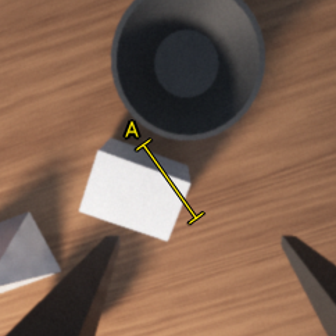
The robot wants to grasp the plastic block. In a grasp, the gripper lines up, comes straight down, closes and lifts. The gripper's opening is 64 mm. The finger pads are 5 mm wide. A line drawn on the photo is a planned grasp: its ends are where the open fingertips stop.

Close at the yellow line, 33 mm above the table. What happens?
It slips out as the fingers close.
